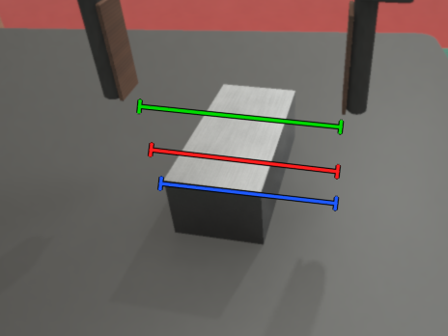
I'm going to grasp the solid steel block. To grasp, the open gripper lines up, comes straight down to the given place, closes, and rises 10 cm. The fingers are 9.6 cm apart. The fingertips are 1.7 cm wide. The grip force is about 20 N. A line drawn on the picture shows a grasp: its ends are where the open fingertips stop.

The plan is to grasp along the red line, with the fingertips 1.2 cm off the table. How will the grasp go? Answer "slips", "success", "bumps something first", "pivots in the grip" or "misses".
success
